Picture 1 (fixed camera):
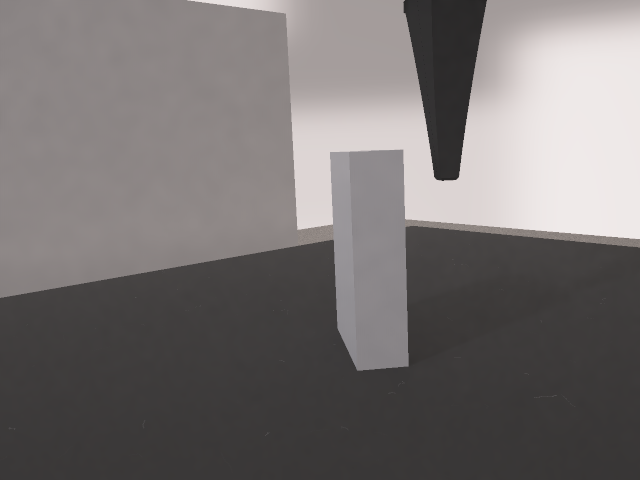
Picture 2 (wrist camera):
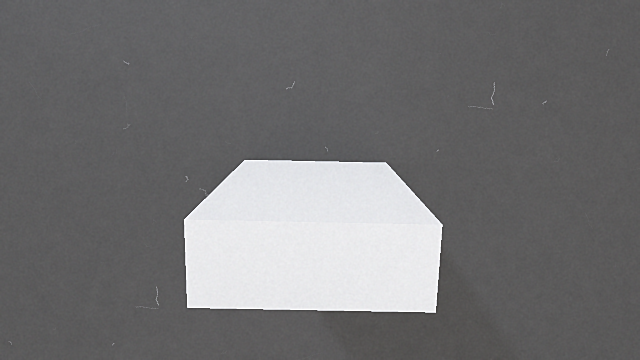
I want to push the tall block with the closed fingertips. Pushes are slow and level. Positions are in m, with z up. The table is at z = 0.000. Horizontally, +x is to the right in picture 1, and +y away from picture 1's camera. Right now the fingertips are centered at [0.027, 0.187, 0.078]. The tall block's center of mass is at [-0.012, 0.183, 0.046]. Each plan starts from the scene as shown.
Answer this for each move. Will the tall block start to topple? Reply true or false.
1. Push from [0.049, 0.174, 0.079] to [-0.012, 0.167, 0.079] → true
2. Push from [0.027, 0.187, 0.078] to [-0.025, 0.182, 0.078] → true
